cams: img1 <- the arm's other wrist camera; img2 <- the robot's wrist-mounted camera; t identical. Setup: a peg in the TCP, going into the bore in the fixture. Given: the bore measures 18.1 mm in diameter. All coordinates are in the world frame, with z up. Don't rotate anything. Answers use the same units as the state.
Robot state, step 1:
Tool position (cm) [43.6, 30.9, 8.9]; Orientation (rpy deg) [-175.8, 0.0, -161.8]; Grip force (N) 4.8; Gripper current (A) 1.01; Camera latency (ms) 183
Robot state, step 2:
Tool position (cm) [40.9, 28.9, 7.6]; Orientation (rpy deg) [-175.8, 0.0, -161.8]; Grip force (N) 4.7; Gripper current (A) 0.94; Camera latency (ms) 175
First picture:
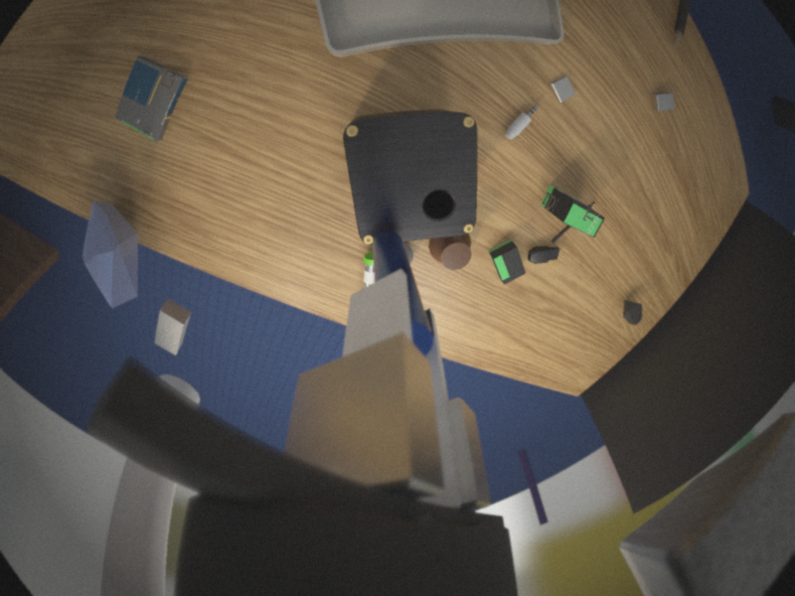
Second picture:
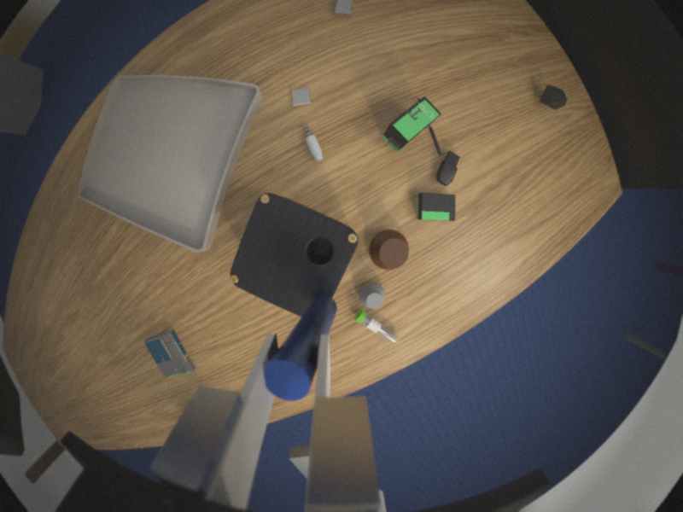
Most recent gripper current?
0.94 A
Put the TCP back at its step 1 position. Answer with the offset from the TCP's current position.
[2.7, 2.0, 1.3]
